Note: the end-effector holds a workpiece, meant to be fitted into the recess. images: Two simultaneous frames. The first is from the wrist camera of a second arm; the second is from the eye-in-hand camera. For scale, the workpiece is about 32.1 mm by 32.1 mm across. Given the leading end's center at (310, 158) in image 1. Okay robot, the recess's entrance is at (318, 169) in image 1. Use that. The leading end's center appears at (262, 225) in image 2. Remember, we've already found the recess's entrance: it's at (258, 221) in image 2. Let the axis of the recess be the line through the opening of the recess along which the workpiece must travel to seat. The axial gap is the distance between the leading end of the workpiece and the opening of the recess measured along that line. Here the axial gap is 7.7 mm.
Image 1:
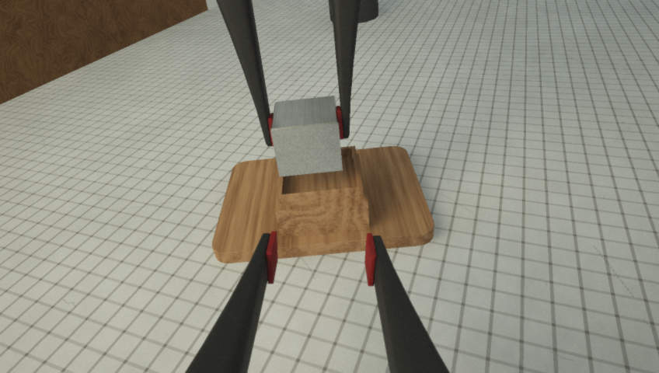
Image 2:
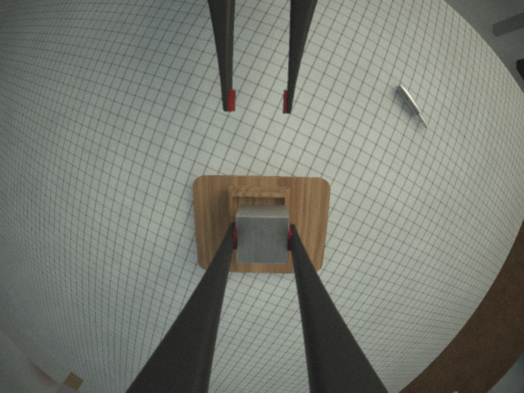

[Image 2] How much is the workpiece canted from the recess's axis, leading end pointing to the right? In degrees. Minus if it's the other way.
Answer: 0.0
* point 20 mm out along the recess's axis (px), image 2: (257, 231)
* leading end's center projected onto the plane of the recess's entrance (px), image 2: (262, 222)
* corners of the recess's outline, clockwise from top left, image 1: (285, 155), (351, 148), (358, 186), (281, 194)
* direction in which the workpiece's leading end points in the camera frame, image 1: [0.10, 0.81, 0.57]
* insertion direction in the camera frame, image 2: [0.01, -0.22, 0.98]
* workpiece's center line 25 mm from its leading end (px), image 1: (305, 115)
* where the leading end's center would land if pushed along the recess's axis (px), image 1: (312, 170)

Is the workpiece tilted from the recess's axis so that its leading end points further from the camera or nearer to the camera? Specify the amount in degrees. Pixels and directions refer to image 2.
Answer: nearer, 0.1 degrees

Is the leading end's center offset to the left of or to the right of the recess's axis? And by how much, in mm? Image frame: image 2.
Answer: right, 3.4 mm

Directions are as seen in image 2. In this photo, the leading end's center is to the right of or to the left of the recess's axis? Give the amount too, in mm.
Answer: right, 3.4 mm

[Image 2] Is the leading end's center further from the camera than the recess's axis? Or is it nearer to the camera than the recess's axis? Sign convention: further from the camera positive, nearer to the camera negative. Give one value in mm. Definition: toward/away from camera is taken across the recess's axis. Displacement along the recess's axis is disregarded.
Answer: +0.3
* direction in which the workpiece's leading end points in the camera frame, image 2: [0.01, -0.22, 0.98]
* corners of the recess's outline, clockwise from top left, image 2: (232, 196), (285, 197), (282, 245), (233, 244)
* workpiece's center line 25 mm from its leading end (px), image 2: (262, 239)

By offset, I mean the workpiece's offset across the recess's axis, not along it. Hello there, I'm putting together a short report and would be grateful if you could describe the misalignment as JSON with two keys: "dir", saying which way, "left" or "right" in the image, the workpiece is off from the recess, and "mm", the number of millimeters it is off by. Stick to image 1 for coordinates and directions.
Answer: {"dir": "left", "mm": 3.4}

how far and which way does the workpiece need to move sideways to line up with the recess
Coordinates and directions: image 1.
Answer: 3.4 mm right
